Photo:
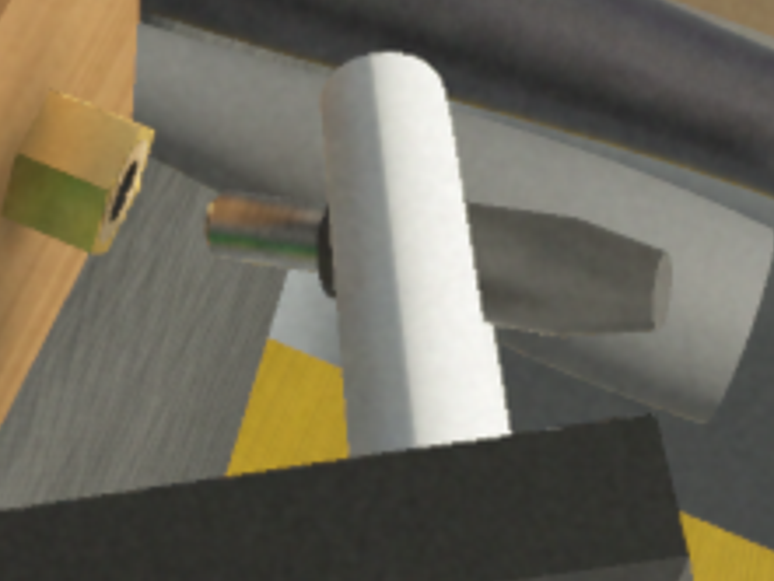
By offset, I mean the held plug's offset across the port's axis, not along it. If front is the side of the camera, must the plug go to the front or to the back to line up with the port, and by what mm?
To the back, 4 mm.
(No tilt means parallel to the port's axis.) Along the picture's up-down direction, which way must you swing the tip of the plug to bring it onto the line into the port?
Upward
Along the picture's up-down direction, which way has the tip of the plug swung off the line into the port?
Downward
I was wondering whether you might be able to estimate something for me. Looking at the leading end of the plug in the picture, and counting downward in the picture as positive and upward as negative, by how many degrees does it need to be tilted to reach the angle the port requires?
-12°
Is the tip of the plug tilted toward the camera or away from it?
away
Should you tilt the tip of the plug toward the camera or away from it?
toward
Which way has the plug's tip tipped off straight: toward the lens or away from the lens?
Away from the lens, by 18°.
